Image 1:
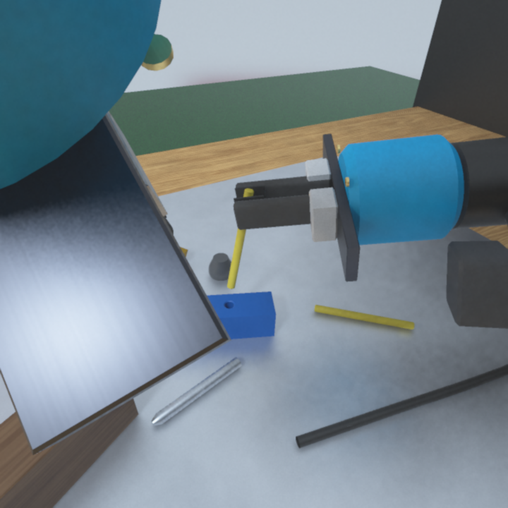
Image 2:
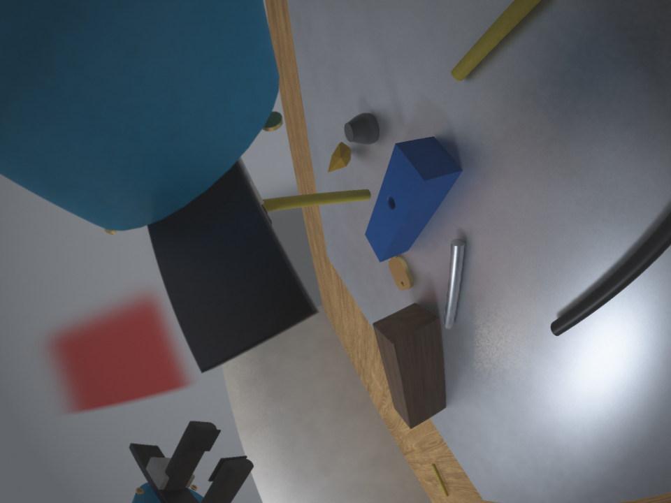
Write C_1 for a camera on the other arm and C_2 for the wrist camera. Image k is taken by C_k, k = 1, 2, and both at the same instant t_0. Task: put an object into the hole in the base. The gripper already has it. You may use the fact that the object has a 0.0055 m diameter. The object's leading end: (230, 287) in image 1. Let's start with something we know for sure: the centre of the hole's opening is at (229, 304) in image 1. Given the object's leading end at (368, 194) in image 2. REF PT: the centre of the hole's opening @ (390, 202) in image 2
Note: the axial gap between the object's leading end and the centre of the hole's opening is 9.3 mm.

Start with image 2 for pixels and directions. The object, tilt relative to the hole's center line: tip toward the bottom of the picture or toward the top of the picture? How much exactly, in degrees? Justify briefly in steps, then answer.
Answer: Tip at (368, 194)
50 mm back along its center line: (266, 205)
If it were straight, that would be at (270, 226)
The difference has a component of 20.9 px toward the top of the picture
At about 2.24 px/mm, that's 20.9 / 2.24 = 9.3 mm
Its rear end leans asin(9.3 / 50) = 11° that way, so its tip points toward the bottom of the picture
So: 11° down
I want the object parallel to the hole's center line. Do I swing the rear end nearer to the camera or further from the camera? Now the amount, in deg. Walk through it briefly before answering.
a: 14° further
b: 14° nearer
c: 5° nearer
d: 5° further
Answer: If it were straight, the object would be seen about 66° from end-on
It's seen about 61° from end-on
Its rear end leans 66 - 61 = 5° nearer to the camera, so its tip points further from the camera
So: d
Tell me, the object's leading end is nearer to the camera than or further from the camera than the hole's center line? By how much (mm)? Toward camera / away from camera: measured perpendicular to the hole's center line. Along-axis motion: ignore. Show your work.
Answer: Image 2: tip at (368, 194), hole at (390, 202)
Image 1: tip at (230, 287), hole at (229, 304)
Let g be the gap along the axis, d the offset away from image 2's camera, and s the offset downward in image 2
s ≈ -7.1 mm
In image 2 it looks 9.2 mm out along the axis: 0.88 g + 0.47 d + 0.01 s = 9.2
In image 1 it looks 1.4 mm across the axis (right is positive): -0.88 d - 0.47 s = 1.4
Solving: g = 9.4 mm, d = 2.2 mm
So: 2.2 mm further
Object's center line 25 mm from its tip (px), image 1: (236, 256)
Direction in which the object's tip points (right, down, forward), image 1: [-0.18, 0.85, 0.49]
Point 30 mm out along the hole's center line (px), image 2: (336, 220)
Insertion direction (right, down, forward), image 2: [0.91, -0.34, 0.23]
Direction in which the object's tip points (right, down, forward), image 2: [0.92, -0.16, 0.35]
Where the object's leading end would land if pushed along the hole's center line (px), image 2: (384, 189)
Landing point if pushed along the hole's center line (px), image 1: (231, 296)
